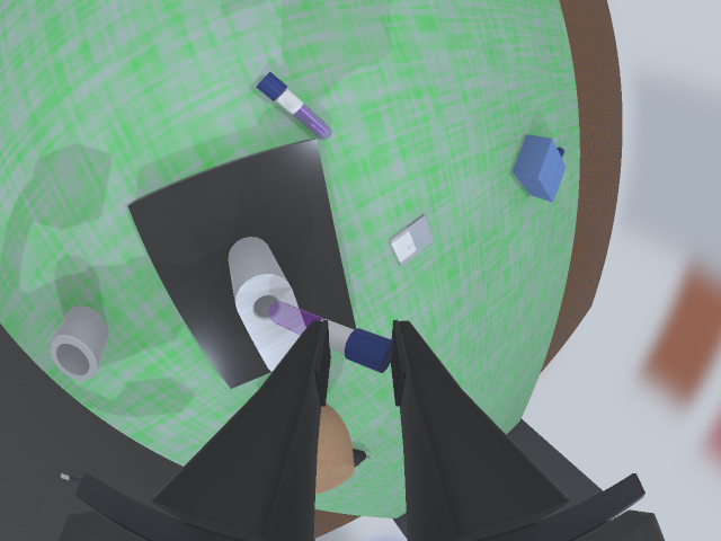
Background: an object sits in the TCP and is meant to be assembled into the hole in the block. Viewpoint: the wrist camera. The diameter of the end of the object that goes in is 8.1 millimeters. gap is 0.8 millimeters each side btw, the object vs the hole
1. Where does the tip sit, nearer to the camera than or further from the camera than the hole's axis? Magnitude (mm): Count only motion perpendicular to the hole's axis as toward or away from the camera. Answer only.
1 mm nearer
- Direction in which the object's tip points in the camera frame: [-0.87, -0.23, 0.44]
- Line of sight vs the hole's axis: 33.5°
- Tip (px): (272, 309)
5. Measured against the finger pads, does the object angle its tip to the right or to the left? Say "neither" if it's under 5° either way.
Left
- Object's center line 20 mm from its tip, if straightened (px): (286, 343)
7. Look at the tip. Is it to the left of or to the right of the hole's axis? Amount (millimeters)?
2 mm right
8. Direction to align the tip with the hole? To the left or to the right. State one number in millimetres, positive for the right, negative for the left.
-2
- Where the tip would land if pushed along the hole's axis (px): (270, 304)
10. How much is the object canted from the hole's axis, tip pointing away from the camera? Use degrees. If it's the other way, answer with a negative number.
-5.5
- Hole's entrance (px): (267, 307)
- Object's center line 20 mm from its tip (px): (315, 328)
